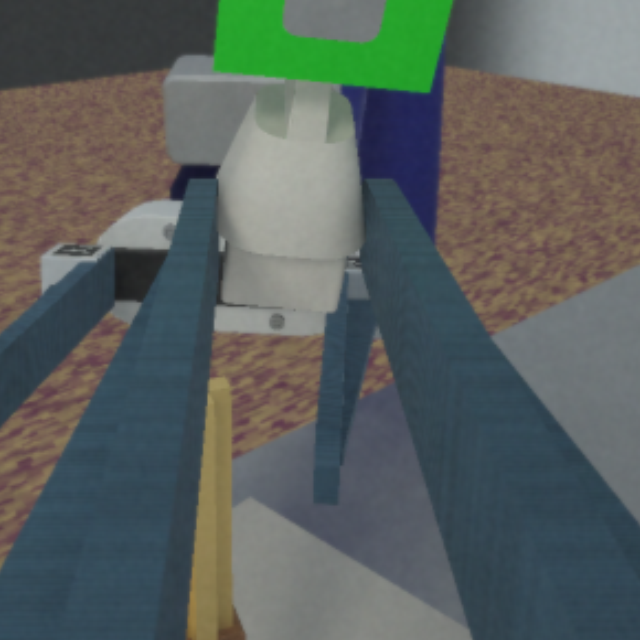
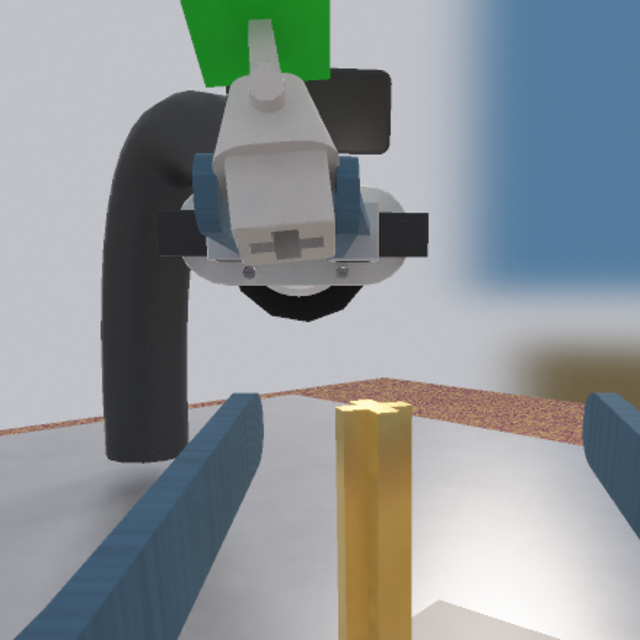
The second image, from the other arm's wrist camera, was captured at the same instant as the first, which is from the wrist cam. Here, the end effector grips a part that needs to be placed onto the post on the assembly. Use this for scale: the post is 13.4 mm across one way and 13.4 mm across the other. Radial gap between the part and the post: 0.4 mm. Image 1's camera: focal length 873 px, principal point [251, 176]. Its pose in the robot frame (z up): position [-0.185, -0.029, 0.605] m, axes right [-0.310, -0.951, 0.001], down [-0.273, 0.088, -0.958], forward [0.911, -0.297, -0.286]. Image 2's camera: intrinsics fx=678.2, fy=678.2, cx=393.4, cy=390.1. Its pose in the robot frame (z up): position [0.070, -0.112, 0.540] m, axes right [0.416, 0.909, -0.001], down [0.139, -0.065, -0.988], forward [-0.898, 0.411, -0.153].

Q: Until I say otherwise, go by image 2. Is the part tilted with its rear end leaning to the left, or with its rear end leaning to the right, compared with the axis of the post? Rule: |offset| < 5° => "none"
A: Left
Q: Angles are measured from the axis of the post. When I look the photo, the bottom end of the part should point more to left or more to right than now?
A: left
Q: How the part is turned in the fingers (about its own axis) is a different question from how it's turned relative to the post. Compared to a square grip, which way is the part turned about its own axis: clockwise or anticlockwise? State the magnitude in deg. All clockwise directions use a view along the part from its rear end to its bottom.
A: Clockwise, 1°
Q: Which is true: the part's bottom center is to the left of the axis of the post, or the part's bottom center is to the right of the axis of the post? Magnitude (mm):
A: Left, 16 mm
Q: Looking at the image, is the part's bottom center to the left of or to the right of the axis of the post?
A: Left
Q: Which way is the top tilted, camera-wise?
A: Away from the camera.
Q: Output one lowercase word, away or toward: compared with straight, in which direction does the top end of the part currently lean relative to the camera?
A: away
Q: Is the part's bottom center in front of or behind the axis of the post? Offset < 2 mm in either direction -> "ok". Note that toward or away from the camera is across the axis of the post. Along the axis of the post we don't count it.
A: Behind
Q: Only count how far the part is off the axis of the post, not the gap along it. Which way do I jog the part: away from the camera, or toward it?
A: toward
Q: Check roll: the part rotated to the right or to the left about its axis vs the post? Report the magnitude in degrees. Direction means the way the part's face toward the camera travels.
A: Left, 18°
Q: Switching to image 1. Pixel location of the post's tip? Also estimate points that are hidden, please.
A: [194, 387]
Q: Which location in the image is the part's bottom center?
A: [278, 270]
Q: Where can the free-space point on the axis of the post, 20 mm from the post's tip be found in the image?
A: [192, 290]
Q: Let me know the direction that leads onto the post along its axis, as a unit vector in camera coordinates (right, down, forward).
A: [0.00, 0.96, 0.29]
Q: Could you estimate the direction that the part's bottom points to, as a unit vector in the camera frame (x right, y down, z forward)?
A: [-0.10, 0.81, 0.57]
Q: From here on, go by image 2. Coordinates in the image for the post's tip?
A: [373, 406]
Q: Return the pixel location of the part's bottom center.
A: [287, 245]
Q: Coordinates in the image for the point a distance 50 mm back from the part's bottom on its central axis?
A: [258, 12]
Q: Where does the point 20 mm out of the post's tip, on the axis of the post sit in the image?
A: [373, 295]
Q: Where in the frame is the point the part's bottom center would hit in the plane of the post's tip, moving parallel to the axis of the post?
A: [290, 396]
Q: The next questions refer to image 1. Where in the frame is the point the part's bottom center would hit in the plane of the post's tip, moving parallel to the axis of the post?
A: [277, 424]
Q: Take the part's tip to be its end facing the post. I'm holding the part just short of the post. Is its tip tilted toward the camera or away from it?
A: Away from the camera.
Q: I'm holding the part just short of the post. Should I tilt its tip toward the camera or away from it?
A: Toward the camera.
